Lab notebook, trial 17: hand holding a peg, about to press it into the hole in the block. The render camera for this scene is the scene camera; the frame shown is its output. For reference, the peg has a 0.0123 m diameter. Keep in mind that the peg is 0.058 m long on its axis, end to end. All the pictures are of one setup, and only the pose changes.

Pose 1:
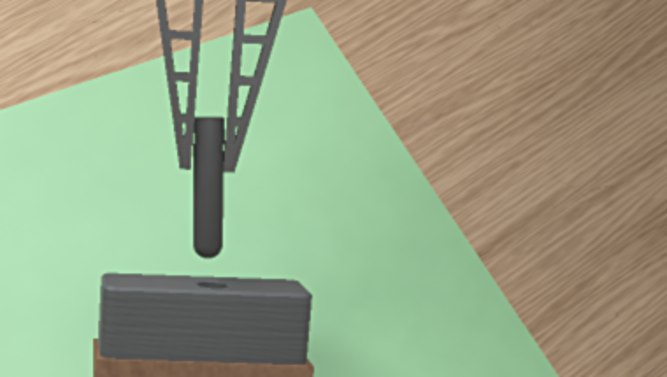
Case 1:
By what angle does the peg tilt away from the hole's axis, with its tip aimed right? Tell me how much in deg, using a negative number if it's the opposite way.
+3

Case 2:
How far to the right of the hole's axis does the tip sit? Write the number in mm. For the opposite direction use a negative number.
-2.6

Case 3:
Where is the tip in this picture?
(207, 258)

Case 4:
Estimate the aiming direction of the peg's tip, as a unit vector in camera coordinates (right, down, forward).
[0.01, 0.99, 0.17]

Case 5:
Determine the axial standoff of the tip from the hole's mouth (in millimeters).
10.6

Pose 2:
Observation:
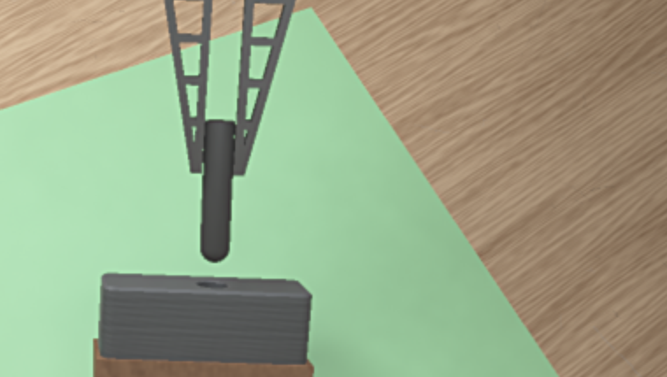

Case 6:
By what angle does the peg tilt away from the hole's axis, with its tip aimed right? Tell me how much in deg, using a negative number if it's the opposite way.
+2

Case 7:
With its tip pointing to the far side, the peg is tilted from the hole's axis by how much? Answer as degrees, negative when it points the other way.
+1

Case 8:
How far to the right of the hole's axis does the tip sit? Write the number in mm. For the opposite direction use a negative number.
+0.2

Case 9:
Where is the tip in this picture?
(214, 262)

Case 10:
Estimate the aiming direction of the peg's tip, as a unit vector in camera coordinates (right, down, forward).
[-0.02, 0.98, 0.18]

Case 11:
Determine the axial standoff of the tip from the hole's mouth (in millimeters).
9.7
